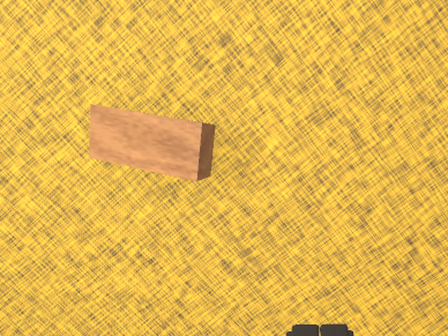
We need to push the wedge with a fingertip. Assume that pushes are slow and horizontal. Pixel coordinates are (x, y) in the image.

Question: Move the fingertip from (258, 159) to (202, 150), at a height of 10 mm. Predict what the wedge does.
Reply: It slides along with almost no turn.
